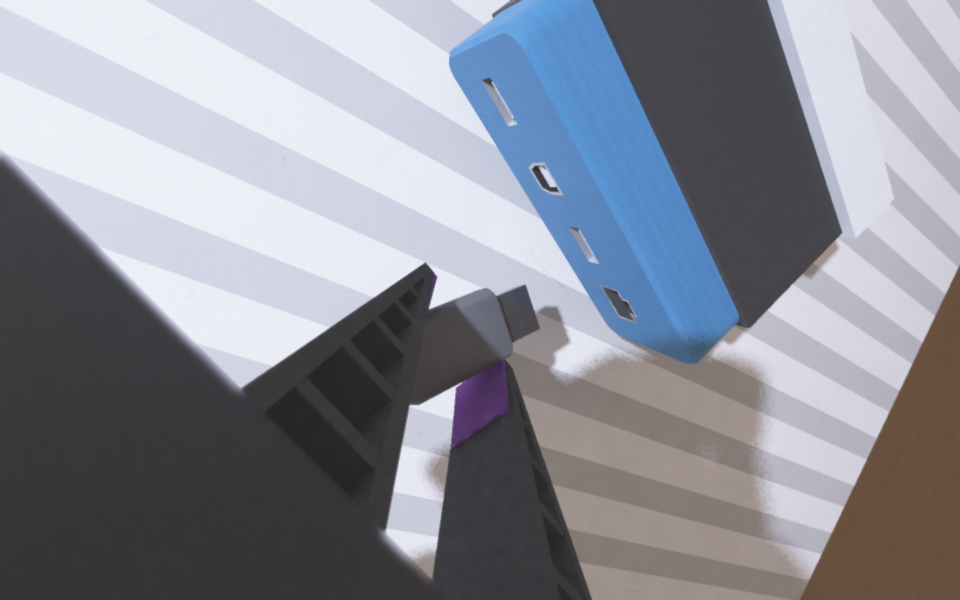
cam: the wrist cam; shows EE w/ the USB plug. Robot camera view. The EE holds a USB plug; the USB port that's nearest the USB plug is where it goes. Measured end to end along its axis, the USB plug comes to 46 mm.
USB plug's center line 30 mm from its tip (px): (437, 349)
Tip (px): (527, 307)
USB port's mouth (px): (583, 245)
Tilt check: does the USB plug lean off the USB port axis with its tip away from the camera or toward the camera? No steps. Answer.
Away
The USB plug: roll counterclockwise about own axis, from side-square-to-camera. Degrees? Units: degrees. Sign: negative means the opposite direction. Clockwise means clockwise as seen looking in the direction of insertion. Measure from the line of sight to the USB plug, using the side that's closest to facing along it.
-10
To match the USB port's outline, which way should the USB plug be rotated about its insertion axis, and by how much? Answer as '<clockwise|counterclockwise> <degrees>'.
clockwise 11
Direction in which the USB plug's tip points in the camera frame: [0.72, -0.30, 0.63]
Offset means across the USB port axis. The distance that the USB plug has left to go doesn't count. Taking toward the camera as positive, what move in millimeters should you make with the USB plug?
-5.1 mm
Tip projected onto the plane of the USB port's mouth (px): (594, 246)
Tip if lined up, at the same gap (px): (518, 304)
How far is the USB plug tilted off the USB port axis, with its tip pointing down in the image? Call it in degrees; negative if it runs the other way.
13
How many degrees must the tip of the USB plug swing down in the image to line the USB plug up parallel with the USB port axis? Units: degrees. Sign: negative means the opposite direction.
-13
